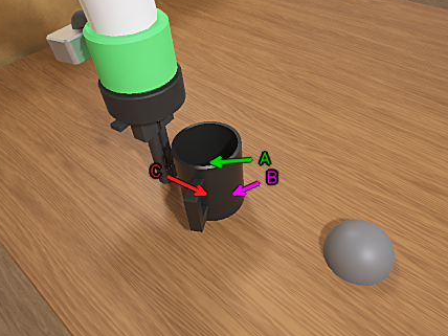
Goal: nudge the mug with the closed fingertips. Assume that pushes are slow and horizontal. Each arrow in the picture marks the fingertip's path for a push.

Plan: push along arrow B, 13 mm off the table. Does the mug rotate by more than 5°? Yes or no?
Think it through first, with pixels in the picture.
The push goes from (257, 183) to (234, 193).
In the picture, it goes mostly left.
The center of mass is at (209, 179). Projected to the push's height, it's at (211, 192).
The push's line passes below the center of mass.
Pushing left, below the center of mass, turns it clockwise.
Answer: Yes
